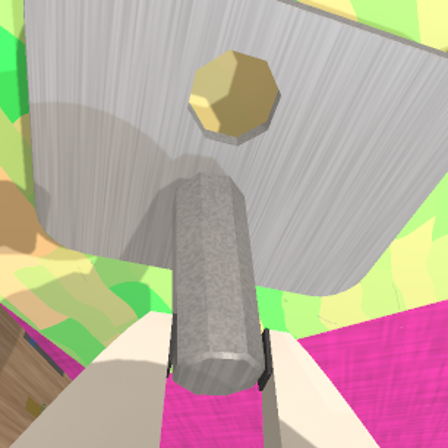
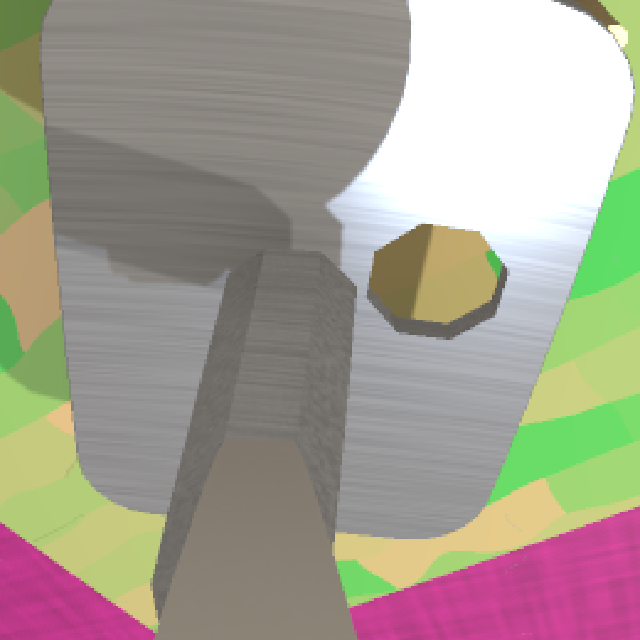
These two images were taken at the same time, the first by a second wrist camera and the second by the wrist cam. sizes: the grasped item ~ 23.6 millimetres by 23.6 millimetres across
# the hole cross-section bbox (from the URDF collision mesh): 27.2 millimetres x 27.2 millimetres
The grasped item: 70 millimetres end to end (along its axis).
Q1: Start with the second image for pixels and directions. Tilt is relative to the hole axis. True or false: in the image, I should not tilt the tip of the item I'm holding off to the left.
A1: False
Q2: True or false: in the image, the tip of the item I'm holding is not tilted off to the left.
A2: True
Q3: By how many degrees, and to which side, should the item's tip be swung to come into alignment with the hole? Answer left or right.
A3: 4 degrees, left
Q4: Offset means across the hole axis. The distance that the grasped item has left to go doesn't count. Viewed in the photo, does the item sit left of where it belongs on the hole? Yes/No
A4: Yes
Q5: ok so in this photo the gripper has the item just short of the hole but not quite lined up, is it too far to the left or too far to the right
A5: too far to the left
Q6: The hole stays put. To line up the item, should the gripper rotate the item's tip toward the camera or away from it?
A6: Rotate the tip 2° away from the camera.
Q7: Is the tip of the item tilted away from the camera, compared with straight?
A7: No
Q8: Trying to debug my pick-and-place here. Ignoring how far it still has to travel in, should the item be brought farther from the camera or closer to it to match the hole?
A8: Farther
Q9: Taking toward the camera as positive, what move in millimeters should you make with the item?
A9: -6.3 mm
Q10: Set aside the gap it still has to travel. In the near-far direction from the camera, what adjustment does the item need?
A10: Move it farther from the camera.
